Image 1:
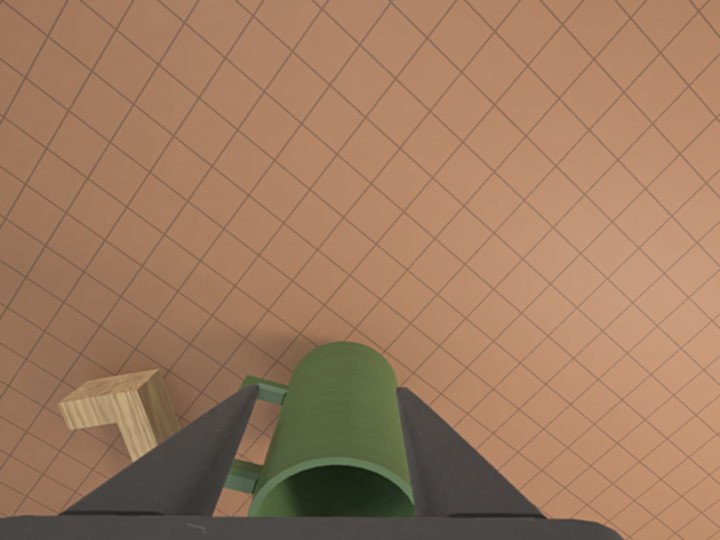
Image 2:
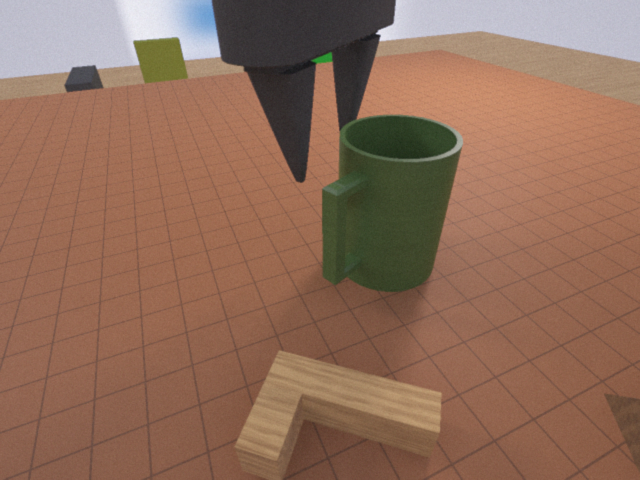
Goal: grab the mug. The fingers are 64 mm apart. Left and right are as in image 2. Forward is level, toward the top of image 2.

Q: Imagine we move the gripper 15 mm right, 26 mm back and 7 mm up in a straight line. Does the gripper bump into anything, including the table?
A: Yes.
